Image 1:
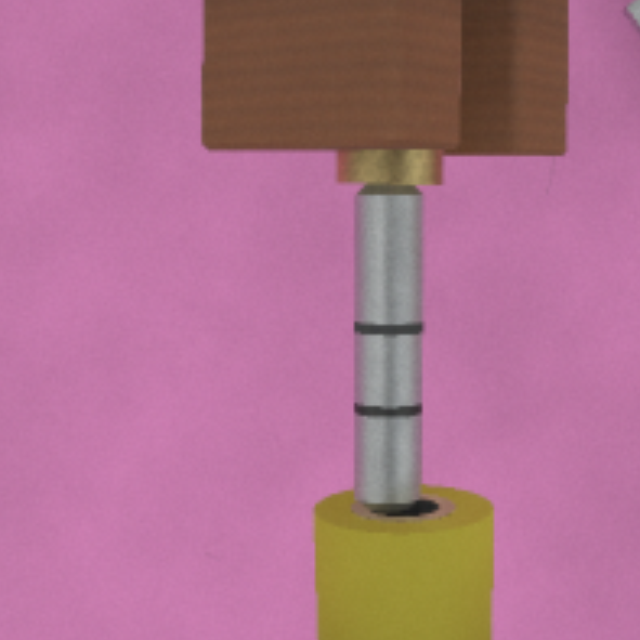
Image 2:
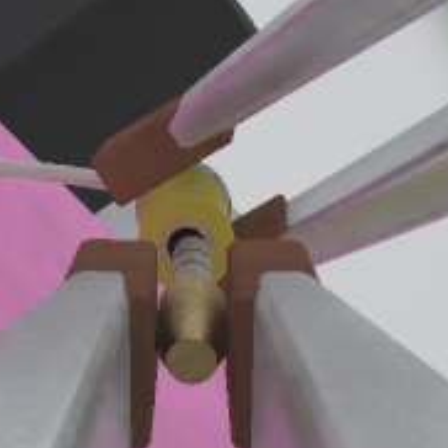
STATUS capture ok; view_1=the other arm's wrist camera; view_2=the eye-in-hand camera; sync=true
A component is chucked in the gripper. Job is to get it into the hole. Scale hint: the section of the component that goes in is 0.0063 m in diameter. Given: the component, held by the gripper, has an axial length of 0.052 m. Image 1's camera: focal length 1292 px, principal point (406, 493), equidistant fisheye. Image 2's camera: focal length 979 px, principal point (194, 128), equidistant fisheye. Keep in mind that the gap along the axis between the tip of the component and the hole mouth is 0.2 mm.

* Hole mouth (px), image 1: (403, 507)
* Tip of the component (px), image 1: (387, 505)
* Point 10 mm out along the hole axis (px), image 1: (402, 403)
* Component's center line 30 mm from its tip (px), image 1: (389, 184)
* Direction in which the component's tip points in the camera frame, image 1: [-0.01, 0.97, 0.24]
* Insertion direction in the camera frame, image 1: [0.01, 0.96, 0.26]
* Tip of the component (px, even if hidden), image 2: (192, 252)
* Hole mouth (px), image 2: (186, 245)
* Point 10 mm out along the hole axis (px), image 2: (188, 261)
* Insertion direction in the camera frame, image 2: [-0.03, -0.14, 0.99]
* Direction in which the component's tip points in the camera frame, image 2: [0.00, -0.13, 0.99]
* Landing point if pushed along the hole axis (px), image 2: (192, 252)
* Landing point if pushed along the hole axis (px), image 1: (387, 508)

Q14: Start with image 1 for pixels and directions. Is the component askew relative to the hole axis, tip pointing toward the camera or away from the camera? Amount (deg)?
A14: Toward, 2 deg

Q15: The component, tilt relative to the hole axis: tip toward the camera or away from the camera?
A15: Toward

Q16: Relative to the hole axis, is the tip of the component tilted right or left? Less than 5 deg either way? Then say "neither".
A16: neither

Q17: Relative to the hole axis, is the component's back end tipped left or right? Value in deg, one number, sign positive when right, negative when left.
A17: +1

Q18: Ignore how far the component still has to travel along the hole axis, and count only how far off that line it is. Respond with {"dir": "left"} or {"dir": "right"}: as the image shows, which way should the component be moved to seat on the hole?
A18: {"dir": "right"}

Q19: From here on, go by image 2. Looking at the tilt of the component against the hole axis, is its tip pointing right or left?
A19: Right

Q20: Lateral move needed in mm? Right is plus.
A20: -1.0 mm

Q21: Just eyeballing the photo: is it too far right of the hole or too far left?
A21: It's too far right.
